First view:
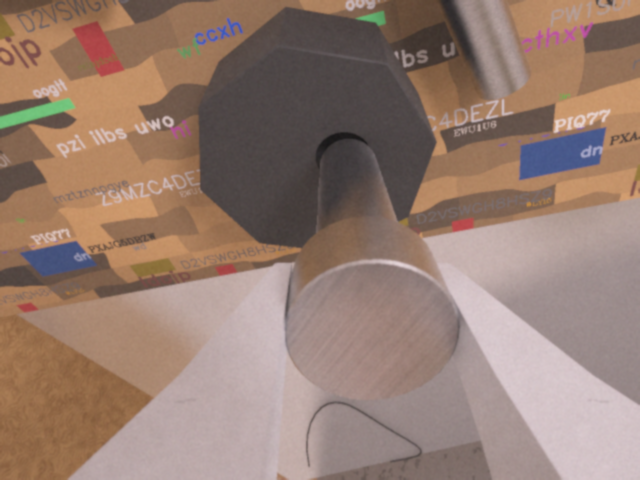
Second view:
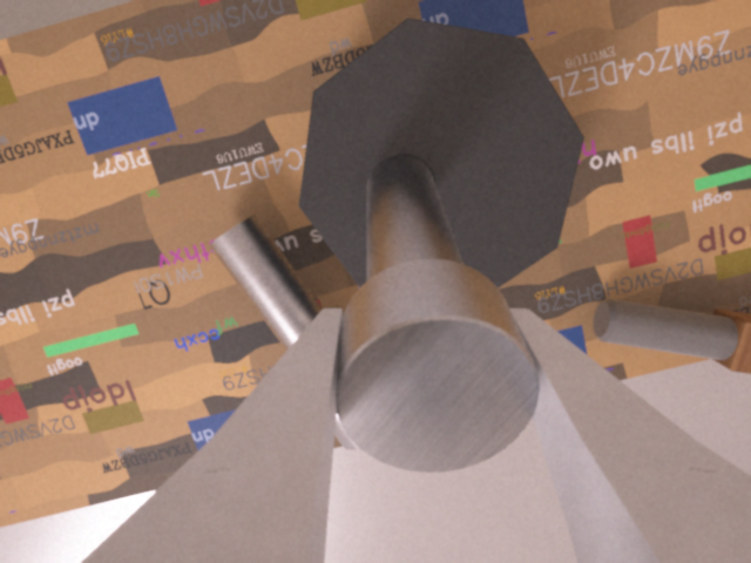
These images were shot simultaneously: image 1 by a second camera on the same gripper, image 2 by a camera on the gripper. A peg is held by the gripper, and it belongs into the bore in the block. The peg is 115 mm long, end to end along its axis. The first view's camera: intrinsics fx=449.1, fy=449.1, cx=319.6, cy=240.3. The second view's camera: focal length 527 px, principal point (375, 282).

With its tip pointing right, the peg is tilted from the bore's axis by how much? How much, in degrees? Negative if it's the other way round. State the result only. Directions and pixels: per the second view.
-1
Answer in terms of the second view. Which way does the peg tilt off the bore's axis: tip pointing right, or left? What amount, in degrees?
1° left
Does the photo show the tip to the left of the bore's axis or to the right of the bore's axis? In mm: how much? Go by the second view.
2 mm left
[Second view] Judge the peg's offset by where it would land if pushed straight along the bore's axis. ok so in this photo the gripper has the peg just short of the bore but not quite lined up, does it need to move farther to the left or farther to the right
farther to the right
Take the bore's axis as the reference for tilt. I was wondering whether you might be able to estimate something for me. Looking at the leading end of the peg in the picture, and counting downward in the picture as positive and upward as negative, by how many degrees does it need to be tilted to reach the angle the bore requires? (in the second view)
+16°
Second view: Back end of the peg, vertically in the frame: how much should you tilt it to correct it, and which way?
16°, up
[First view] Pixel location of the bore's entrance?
(343, 157)
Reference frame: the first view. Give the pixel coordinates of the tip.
(348, 167)
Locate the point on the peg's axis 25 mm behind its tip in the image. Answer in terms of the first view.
(351, 187)
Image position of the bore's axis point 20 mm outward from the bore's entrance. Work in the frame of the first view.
(345, 183)
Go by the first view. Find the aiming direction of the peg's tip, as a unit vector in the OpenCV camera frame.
[0.02, -0.45, 0.89]
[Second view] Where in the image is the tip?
(400, 188)
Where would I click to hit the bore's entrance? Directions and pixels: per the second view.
(404, 187)
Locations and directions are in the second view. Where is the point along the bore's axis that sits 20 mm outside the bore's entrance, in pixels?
(407, 190)
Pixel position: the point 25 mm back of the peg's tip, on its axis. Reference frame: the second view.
(404, 213)
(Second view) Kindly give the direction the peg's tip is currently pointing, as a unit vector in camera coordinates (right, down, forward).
[-0.02, -0.48, 0.88]
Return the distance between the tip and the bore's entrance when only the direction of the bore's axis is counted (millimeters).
8
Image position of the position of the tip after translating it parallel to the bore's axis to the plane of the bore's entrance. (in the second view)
(399, 187)
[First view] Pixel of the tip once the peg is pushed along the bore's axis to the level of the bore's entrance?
(347, 157)
